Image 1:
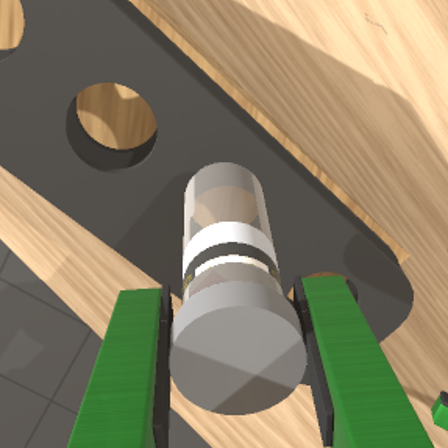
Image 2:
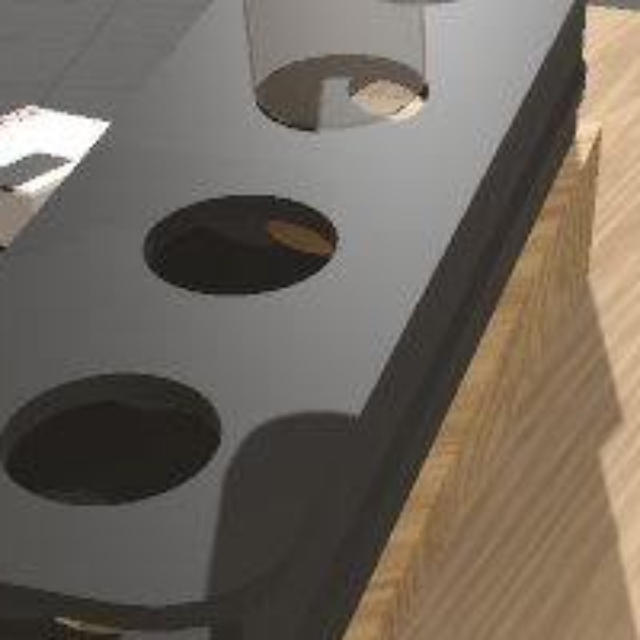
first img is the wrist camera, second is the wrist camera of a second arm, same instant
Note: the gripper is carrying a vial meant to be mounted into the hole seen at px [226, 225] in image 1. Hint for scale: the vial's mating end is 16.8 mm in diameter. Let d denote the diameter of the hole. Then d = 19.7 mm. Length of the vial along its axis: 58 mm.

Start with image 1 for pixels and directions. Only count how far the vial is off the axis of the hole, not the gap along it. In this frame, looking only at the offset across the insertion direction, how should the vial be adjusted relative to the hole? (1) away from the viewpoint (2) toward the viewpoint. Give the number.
1
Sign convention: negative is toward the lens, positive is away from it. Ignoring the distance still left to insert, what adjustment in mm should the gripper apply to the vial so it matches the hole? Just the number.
11.8
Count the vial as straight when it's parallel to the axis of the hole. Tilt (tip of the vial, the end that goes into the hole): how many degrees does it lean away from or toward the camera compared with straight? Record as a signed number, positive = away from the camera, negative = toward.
-2°
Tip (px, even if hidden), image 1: (224, 198)
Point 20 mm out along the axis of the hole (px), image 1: (229, 263)
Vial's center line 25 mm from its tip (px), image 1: (229, 254)
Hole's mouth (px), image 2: (240, 243)
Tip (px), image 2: (339, 91)
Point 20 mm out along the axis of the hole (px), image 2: (223, 37)
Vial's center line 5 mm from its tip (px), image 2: (335, 38)
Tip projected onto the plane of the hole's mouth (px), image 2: (343, 210)
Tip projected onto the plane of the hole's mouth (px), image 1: (222, 177)
